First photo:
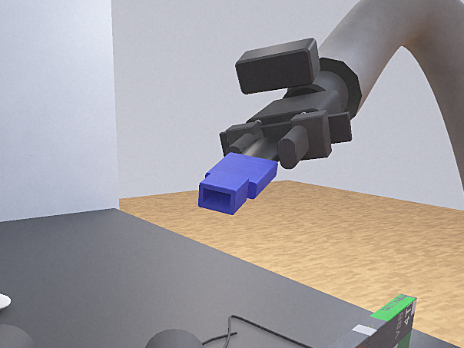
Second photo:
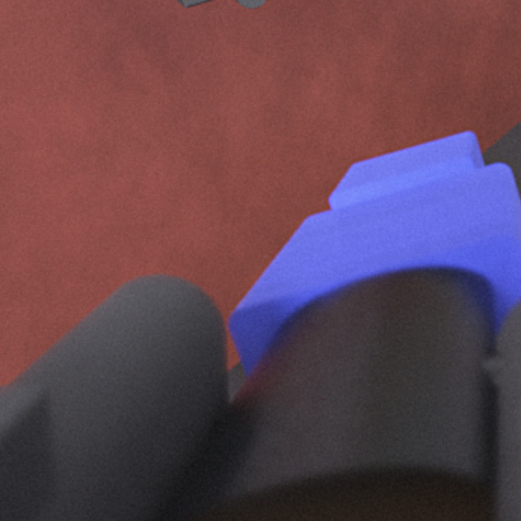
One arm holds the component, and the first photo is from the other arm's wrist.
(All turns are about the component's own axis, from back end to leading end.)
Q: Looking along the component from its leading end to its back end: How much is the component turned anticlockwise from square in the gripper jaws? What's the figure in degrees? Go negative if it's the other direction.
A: -18
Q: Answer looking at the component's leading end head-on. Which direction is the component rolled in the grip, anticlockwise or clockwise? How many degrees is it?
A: 18° clockwise
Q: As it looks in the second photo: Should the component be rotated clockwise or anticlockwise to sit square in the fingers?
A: Clockwise
